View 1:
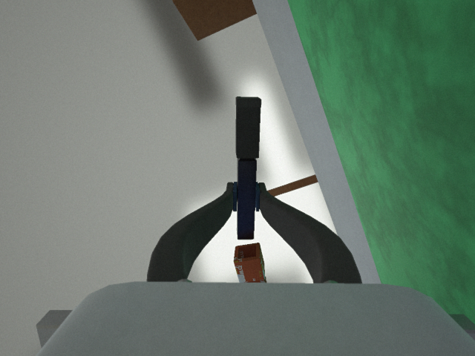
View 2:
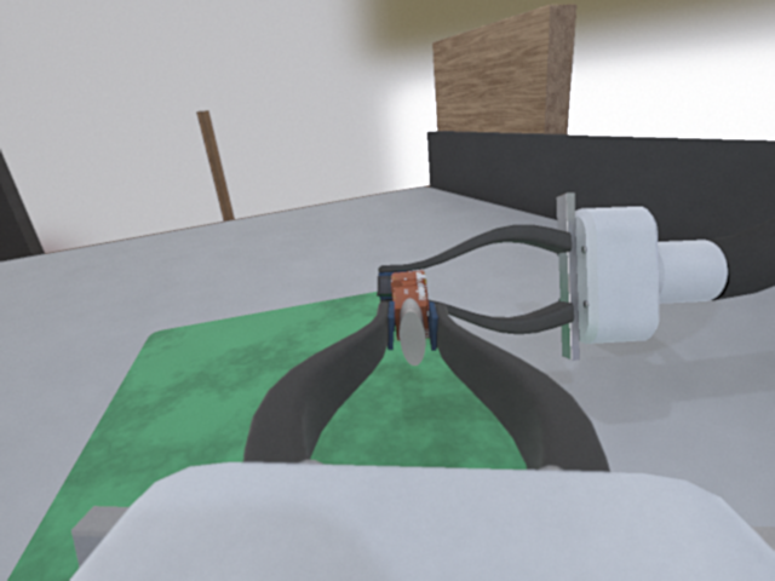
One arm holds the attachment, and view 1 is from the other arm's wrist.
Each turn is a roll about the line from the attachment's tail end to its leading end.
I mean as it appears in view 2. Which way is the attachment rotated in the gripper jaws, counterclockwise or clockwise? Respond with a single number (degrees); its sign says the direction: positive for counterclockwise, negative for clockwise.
6

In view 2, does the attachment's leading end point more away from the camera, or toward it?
away

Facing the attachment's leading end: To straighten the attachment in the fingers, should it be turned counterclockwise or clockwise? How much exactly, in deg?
counterclockwise, 6 degrees
